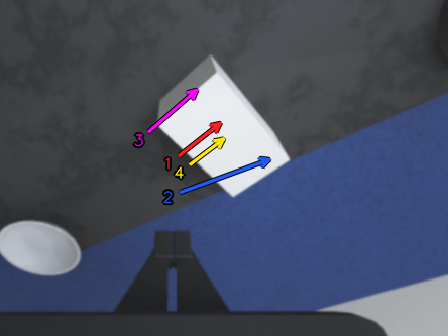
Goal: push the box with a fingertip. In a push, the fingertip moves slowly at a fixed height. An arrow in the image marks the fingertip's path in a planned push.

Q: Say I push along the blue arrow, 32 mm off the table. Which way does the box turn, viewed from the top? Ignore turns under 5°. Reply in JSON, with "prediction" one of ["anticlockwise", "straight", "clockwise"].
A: {"prediction": "anticlockwise"}
